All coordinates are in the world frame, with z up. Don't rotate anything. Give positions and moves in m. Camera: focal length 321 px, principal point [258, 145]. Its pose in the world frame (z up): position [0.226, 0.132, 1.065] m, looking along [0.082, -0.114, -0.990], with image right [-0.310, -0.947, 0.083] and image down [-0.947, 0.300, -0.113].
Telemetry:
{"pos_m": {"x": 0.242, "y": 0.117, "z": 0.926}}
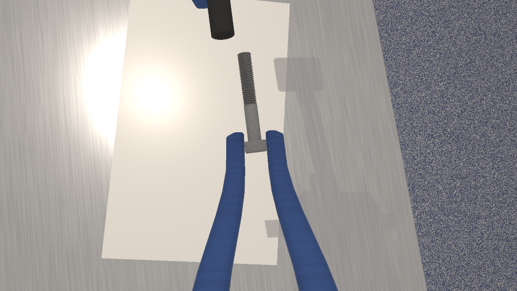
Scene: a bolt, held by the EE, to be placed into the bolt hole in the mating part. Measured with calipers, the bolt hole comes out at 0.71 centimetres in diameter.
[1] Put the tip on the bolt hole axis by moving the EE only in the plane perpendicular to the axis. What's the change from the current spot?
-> {"x": 0.001, "y": 0.008, "z": 0.000}
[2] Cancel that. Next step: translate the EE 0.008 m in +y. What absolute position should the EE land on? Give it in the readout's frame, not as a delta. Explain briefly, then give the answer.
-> Now at {"x": 0.242, "y": 0.117, "z": 0.926}
Move by {"x": 0.000, "y": 0.008, "z": 0.000}
x: 0.242 + 0.000 = 0.242
y: 0.117 + 0.008 = 0.125
z: 0.926 + 0.000 = 0.926
Final answer: {"x": 0.242, "y": 0.125, "z": 0.926}
